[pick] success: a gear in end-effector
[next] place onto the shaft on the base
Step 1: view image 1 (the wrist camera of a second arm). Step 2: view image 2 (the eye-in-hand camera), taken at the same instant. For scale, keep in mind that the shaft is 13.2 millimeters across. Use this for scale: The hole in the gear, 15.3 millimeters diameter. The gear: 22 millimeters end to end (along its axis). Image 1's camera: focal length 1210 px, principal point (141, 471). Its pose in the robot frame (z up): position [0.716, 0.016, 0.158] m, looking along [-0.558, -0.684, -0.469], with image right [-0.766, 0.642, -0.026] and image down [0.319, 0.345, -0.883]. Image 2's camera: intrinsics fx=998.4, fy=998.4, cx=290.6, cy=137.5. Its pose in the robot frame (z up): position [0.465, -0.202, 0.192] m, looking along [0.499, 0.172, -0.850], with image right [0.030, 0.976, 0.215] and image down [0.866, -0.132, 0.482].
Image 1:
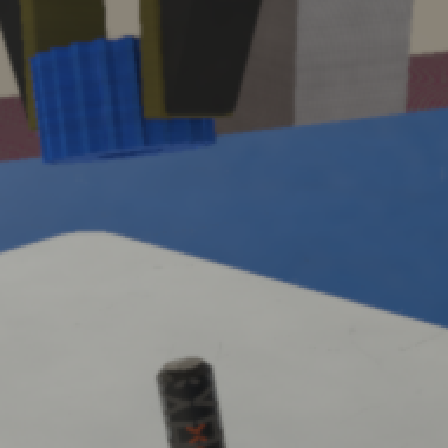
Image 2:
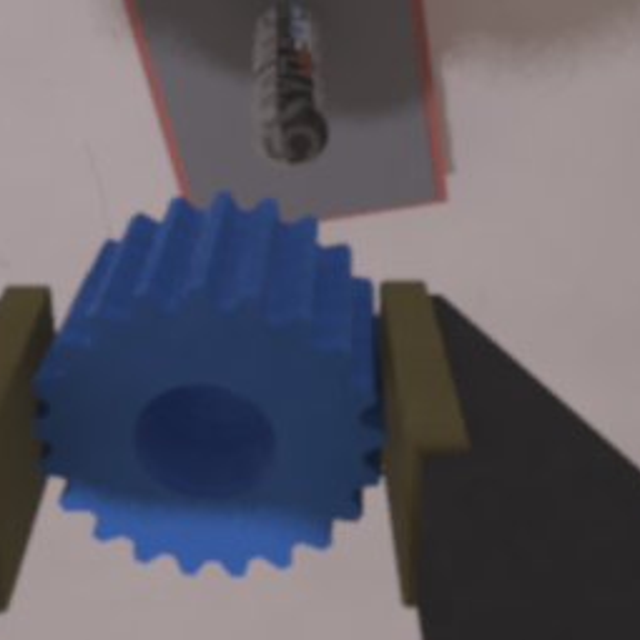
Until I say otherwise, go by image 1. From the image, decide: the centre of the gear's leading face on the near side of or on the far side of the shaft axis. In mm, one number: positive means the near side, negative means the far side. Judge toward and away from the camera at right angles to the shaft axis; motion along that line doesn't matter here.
-7
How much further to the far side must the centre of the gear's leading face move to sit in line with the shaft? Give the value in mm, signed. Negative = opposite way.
-7
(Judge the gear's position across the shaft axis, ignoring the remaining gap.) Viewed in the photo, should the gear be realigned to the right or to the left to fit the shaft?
Right
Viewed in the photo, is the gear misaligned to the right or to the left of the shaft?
Left
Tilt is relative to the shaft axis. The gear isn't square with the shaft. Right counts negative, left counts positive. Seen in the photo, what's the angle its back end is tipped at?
-4.1°
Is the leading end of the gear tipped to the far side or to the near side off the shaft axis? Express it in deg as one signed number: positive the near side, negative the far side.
8.5
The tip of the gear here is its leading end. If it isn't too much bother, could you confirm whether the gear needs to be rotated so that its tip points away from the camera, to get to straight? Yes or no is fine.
Yes
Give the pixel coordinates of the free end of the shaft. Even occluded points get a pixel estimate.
(182, 363)
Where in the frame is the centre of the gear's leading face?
(129, 153)
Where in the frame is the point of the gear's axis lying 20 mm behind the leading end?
(118, 58)
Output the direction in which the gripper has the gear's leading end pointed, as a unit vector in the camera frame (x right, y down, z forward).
[0.11, 0.97, 0.20]
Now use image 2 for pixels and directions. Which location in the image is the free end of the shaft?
(289, 141)
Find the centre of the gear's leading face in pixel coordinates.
(229, 327)
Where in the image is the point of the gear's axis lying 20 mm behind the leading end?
(207, 433)
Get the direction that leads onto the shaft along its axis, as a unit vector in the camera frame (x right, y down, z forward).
[-0.01, -0.53, 0.85]
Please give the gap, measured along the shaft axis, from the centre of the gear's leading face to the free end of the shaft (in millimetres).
47 mm
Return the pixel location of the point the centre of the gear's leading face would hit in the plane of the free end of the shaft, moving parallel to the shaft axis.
(241, 132)
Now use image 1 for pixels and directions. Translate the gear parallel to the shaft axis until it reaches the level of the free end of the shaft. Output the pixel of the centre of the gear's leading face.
(166, 357)
